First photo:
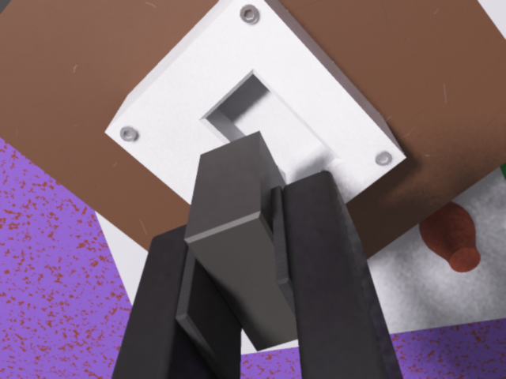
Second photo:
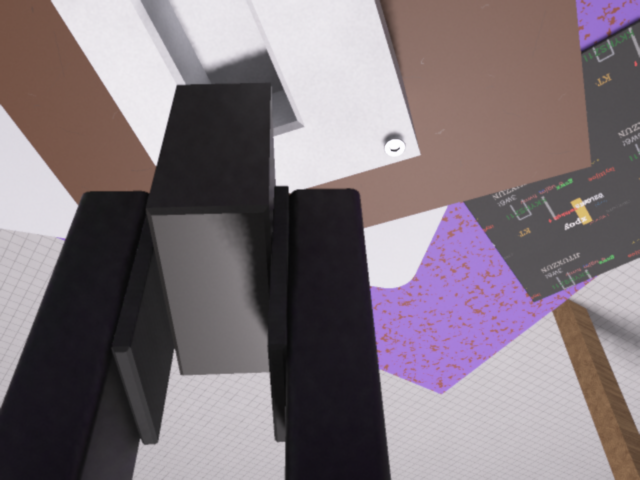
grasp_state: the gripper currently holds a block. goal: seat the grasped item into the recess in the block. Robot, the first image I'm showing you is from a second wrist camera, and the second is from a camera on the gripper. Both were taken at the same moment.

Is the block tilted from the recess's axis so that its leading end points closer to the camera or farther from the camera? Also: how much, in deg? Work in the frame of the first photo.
Closer, 2.6 degrees
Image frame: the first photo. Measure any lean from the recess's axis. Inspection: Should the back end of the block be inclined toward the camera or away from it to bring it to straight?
The back end should be inclined 2.6° toward the camera.
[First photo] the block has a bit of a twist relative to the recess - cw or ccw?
cw
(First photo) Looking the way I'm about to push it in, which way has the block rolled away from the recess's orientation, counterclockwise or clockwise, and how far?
Clockwise, 19.4°.
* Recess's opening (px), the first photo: x=272, y=140
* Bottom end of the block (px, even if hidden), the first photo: x=258, y=194
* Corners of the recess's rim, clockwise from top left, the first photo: x=204, y=120, x=253, y=74, x=336, y=160, x=288, y=198
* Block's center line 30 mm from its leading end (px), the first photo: x=258, y=268
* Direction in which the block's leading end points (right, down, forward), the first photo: [0.01, -0.52, 0.85]
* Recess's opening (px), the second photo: x=223, y=67
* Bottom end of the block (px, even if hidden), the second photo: x=232, y=165
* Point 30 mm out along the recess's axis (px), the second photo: x=211, y=140
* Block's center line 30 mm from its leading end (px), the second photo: x=222, y=270
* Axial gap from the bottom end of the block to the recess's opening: 35.6 mm
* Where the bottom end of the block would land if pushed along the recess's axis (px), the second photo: x=243, y=74
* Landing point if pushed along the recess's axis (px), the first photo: x=257, y=140
